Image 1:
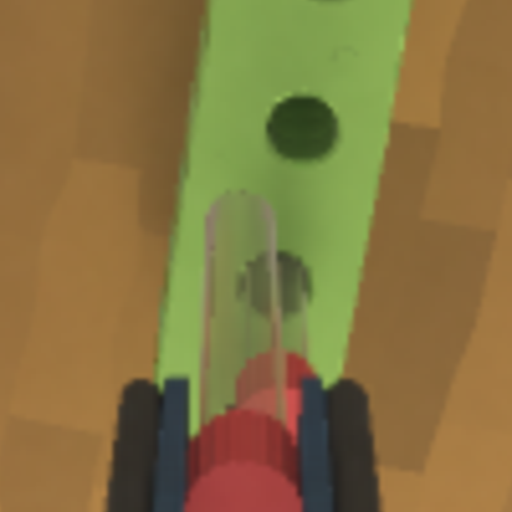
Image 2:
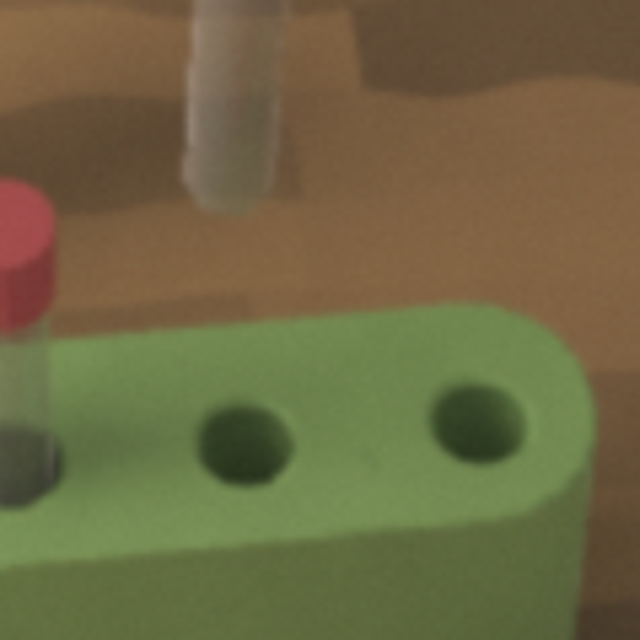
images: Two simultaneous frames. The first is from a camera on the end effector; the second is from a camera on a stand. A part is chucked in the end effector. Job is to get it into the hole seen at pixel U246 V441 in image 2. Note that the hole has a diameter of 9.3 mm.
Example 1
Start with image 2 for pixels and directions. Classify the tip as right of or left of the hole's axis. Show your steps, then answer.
Tip at (228,183), hole at (246,441)
Gap along the axis ≈ 30.3 mm
Pushed straight in, it lands at (226,374)
Its miss has a component of 20.7 px left
Scale that way ≈ 10.45 px/mm
Offset = 20.7 / 10.45 = 2.0 mm
Answer: Left
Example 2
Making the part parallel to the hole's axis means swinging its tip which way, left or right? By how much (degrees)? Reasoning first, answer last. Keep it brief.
Tip at (228,183)
20 mm back along its center line: (238,44)
If it were straight, that would be at (230,44)
The difference has a component of 8.3 px right
At about 11.34 px/mm, that's 8.3 / 11.34 = 0.7 mm
Its tail end leans asin(0.7 / 20) = 2° that way, so its tip points left
Answer: Right, 2 deg
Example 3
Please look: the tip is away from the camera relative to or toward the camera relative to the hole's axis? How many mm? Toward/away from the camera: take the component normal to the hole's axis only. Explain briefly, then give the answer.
Image 2: tip at (228,183), hole at (246,441)
Image 1: tip at (240,220), hole at (302,129)
Let g be the gap along the axis, d the offset away from image 2's camera, and s the offset to the right in image 2
s ≈ -2.0 mm
In image 2 it looks 23.3 mm out along the axis: 0.56 g + 0.83 d = 23.3
In image 1 it looks -7.8 mm across the axis (right is positive): -0.93 d + 0.36 s = -7.8
Solving: g = 30.3 mm, d = 7.6 mm
Answer: Away, 7.6 mm
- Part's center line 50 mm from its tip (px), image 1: (242,417)
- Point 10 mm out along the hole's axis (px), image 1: (304,158)
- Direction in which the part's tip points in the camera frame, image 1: [-0.01, -0.34, 0.94]
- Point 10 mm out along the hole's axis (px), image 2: (247,380)
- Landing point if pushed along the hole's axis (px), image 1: (241,127)
